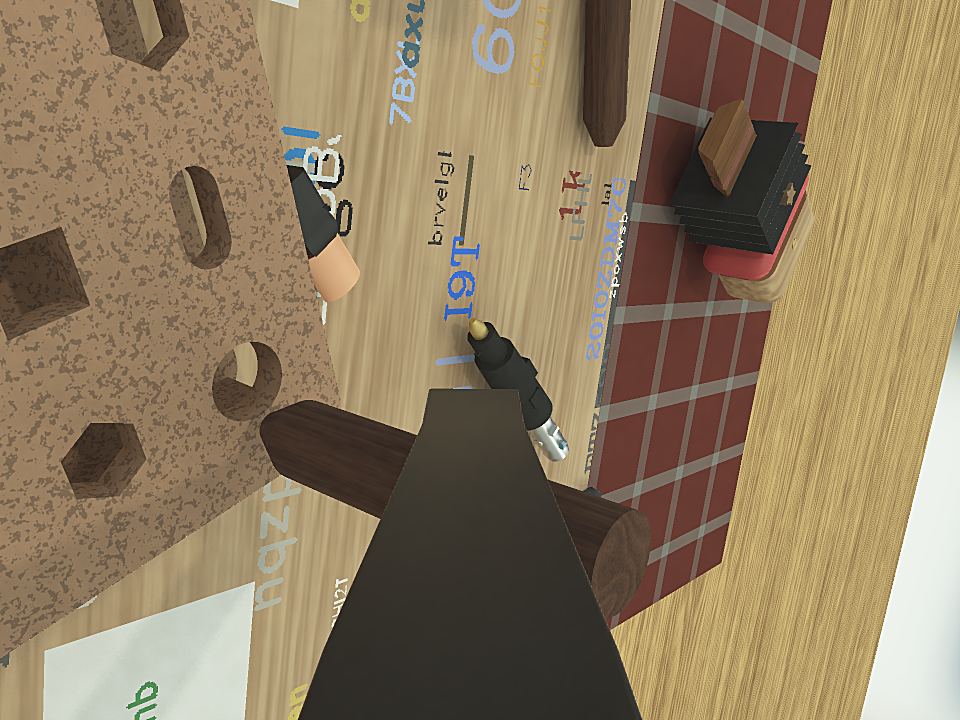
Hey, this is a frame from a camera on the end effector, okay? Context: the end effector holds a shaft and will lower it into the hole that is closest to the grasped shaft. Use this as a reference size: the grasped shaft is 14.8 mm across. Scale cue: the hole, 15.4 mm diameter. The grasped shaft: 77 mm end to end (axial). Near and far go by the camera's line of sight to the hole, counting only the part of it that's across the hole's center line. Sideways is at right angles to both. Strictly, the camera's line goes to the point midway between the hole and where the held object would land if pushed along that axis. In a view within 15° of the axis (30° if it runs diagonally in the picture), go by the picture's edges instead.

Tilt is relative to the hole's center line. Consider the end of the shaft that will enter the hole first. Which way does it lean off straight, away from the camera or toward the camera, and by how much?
Away from the camera, 2°
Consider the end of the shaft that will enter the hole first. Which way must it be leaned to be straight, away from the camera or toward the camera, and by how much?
Toward the camera, 2°
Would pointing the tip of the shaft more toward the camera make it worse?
No
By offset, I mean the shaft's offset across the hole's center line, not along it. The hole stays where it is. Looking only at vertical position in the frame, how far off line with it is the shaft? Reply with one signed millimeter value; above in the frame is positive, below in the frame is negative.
-6.0 mm
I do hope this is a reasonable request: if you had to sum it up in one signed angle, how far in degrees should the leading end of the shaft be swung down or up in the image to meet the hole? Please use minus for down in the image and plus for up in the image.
+2°
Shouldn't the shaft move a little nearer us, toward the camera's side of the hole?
Yes
